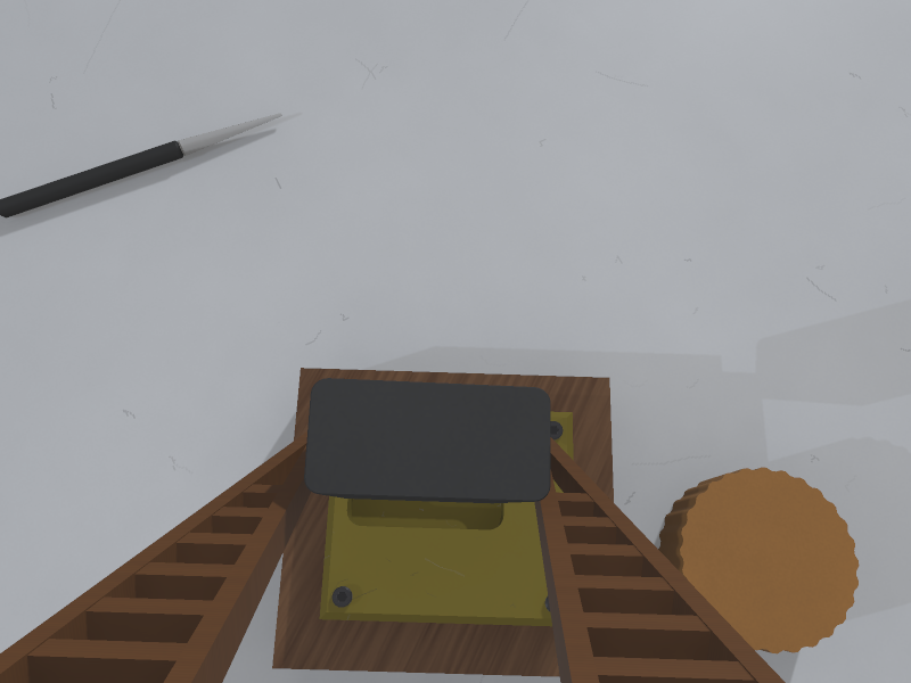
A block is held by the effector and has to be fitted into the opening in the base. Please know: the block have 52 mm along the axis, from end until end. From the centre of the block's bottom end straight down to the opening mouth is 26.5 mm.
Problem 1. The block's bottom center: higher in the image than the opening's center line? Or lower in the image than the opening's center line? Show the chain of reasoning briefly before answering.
Bottom at (421, 460), opening at (426, 487)
Gap along the axis ≈ 26.5 mm
Pushed straight in, it lands at (424, 474)
Its miss has a component of 12.8 px toward the top of the picture
Scale that way ≈ 3.95 px/mm
Offset = 12.8 / 3.95 = 3.2 mm
=> Higher
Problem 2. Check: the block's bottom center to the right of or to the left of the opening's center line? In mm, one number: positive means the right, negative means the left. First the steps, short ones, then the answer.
Bottom at (421, 460), opening at (426, 487)
Gap along the axis ≈ 26.5 mm
Pushed straight in, it lands at (424, 474)
Its miss has a component of 1.9 px to the left
Scale that way ≈ 3.9 px/mm
Offset = 1.9 / 3.9 = 0.5 mm
=> -0.5
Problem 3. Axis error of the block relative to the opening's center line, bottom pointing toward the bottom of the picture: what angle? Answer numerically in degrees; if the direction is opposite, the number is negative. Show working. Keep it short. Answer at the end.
Bottom at (421, 460)
50 mm back along its center line: (429, 440)
If it were straight, that would be at (411, 417)
The difference has a component of 22.7 px toward the bottom of the picture
At about 6.37 px/mm, that's 22.7 / 6.37 = 3.6 mm
Its back end leans asin(3.6 / 50) = 4° that way, so its bottom points toward the top of the picture
=> -4
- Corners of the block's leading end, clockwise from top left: (339, 417), (505, 424), (503, 503), (334, 498)
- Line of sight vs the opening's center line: 6°
